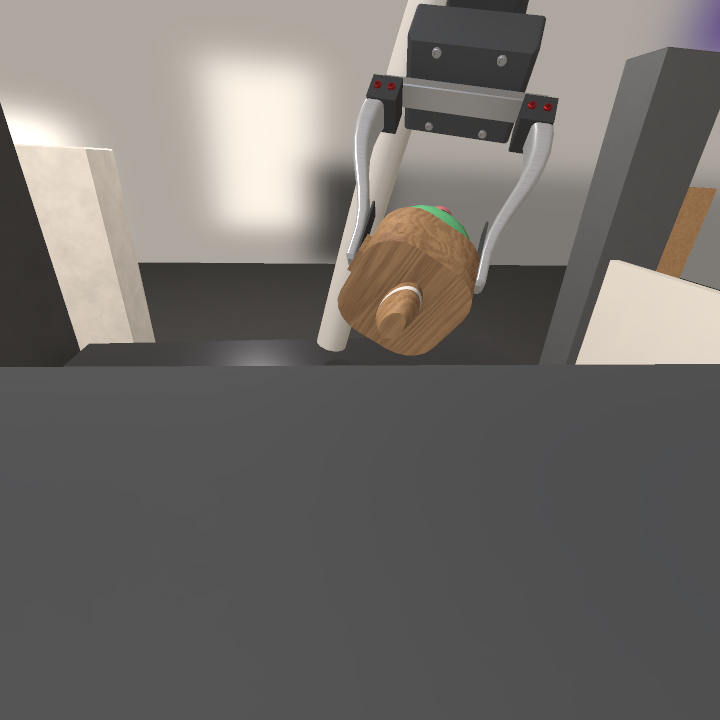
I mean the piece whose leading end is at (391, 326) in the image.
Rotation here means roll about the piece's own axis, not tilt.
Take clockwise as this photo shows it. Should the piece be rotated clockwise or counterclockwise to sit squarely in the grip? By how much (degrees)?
Counterclockwise, 24°

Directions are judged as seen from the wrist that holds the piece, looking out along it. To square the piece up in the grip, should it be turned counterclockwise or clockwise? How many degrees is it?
Clockwise, 24°
